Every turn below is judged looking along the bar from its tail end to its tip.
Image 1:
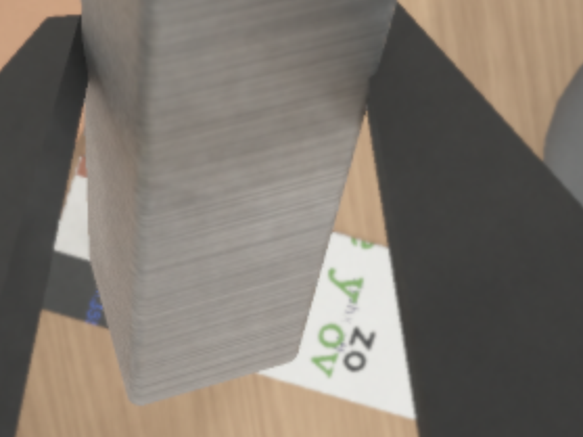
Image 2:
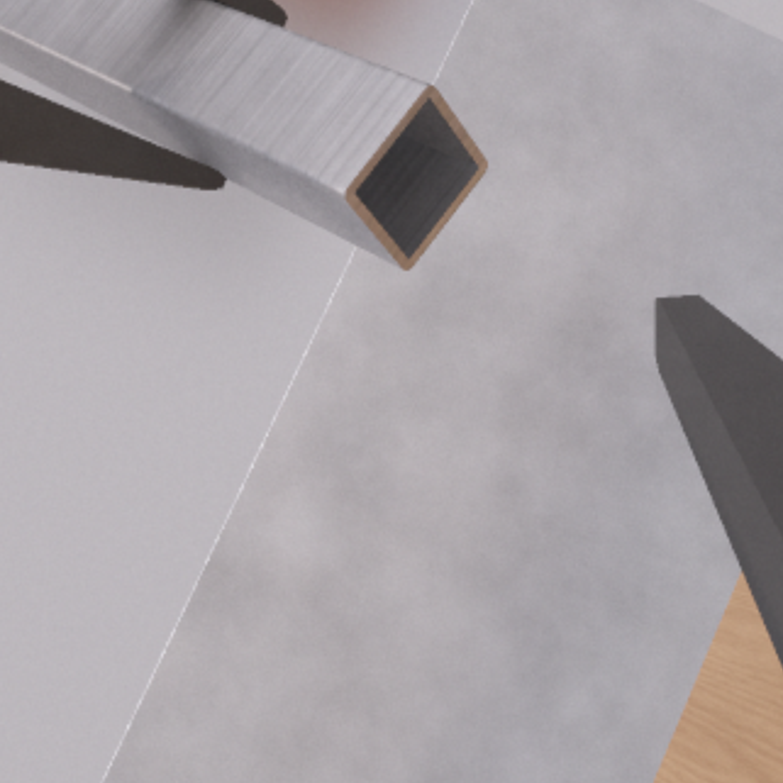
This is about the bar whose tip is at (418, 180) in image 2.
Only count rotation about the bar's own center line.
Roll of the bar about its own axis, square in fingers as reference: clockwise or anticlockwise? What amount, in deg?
16° anticlockwise
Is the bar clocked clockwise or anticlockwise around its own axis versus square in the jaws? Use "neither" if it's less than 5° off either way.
anticlockwise
